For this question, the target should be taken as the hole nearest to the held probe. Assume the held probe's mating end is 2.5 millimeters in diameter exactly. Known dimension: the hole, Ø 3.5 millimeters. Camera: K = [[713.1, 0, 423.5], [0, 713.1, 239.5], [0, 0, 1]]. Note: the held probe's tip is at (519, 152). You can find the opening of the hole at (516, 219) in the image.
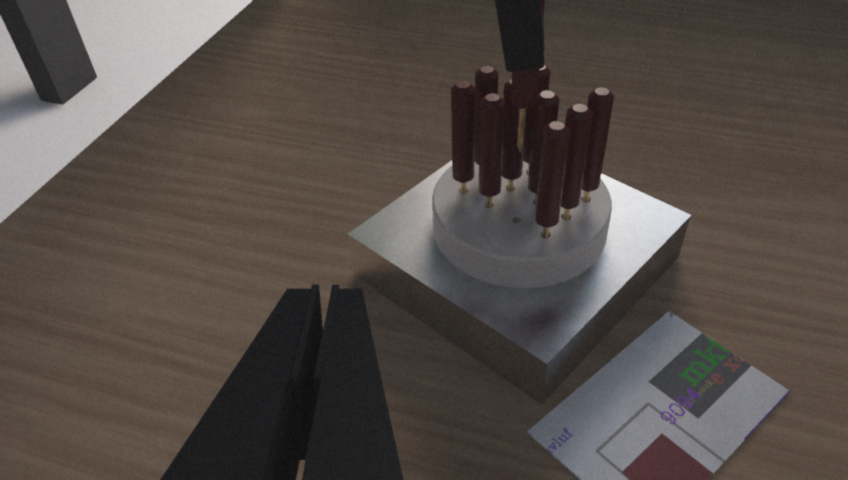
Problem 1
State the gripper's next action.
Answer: Move the held probe 1 mm to the far side. Then guide it straight in.
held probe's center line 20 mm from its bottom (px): (523, 104)
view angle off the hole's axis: 48 deg
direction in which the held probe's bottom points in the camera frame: [0.03, 0.75, 0.67]
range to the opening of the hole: 28.7 cm
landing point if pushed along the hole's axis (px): (515, 220)
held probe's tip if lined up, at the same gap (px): (521, 151)
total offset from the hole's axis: 1 mm
